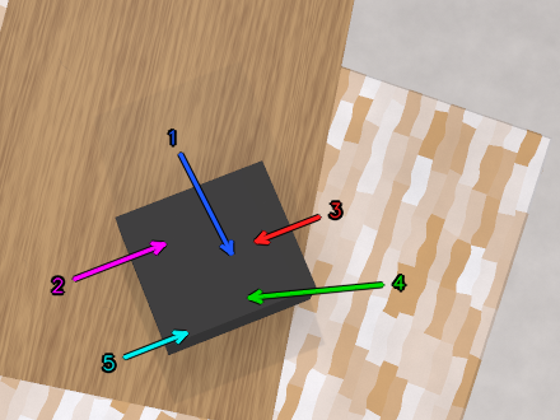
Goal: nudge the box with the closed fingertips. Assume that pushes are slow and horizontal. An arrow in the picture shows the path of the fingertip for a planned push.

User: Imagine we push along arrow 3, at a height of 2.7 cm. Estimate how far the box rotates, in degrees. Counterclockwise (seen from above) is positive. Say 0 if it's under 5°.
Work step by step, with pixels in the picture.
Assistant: The push goes from (318, 217) to (256, 241).
In the picture, it goes mostly left.
The center of mass is at (214, 259).
The push's line passes through the center of mass.
Pushing left, through the center of mass, slides it with almost no turn.
Answer: 0
